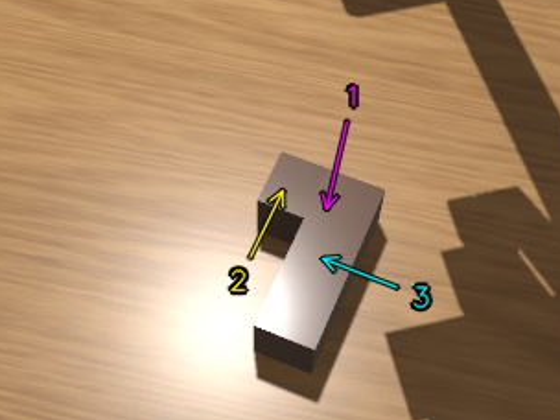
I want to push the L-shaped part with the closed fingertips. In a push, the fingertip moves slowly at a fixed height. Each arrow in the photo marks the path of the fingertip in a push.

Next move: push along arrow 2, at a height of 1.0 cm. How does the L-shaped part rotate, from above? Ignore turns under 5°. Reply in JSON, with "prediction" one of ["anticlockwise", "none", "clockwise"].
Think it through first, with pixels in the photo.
The push goes from (250, 257) to (282, 190).
In the photo, it goes mostly up.
The center of mass is at (313, 254).
The push's line passes left of the center of mass.
Pushing up, left of the center of mass, turns it clockwise.
Answer: {"prediction": "clockwise"}
